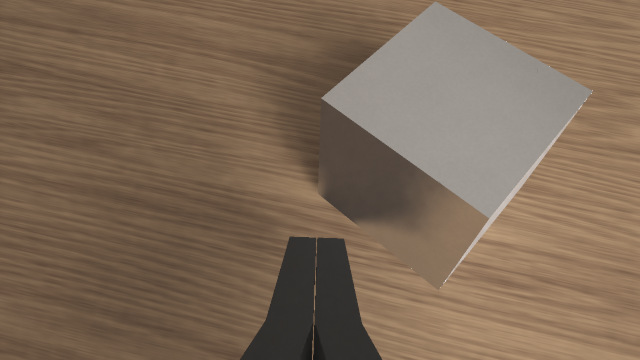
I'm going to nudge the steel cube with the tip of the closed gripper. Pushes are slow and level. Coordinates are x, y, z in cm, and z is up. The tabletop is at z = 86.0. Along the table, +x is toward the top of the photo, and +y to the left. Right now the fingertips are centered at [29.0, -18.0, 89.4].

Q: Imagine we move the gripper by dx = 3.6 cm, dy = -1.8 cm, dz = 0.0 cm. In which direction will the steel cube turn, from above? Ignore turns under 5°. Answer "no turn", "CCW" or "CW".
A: CW
